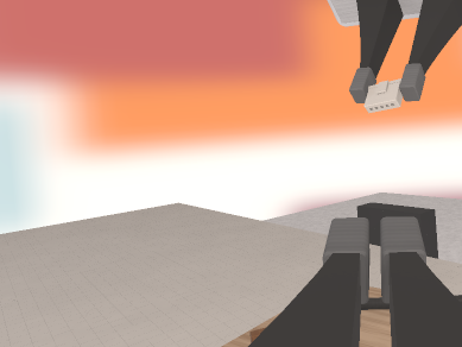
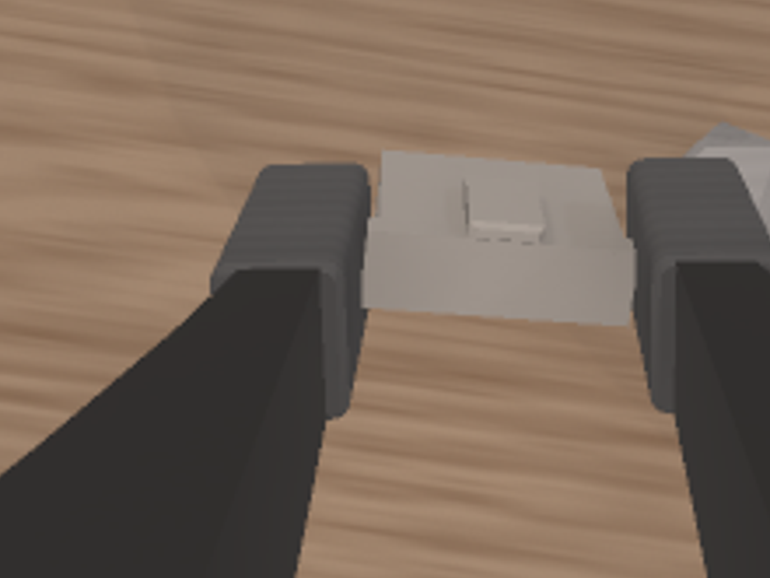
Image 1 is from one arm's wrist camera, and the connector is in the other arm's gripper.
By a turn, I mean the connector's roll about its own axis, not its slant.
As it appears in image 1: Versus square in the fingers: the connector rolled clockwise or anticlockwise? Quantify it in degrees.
Anticlockwise, 8°
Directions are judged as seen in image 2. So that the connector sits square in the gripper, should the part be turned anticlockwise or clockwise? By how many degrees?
Anticlockwise, 8°
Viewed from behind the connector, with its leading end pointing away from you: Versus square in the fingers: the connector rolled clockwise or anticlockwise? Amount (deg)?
Clockwise, 8°
